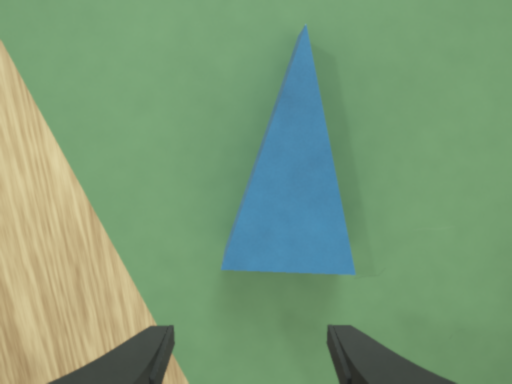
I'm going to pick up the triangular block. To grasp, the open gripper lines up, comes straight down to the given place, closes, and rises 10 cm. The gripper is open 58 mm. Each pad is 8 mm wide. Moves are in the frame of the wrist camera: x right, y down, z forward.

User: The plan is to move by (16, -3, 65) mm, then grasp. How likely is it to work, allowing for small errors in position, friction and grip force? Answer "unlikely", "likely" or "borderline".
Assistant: unlikely

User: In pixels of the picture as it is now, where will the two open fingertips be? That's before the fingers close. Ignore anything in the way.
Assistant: (229, 283) and (334, 283)

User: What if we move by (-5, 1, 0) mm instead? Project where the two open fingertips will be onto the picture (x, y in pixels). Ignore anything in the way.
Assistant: (161, 336) and (314, 335)

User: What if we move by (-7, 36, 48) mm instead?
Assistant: (182, 369) and (296, 368)
